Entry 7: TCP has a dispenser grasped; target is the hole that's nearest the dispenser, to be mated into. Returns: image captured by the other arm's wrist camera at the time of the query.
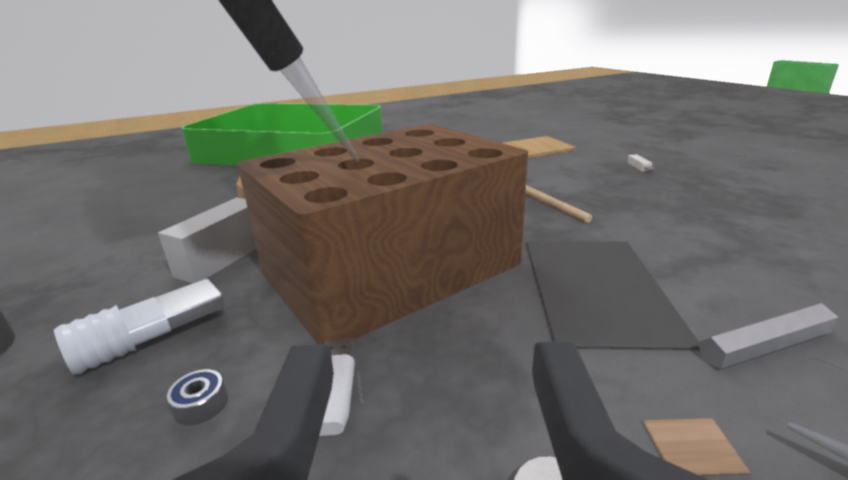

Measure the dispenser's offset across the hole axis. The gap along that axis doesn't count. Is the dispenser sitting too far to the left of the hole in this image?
No
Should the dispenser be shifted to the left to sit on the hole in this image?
Yes
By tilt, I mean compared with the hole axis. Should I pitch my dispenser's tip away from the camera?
No.
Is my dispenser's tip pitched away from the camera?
Yes.
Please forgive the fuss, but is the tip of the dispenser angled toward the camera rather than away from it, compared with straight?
No
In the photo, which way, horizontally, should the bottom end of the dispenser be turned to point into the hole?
Left
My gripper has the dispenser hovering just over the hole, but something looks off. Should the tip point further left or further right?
Further left.
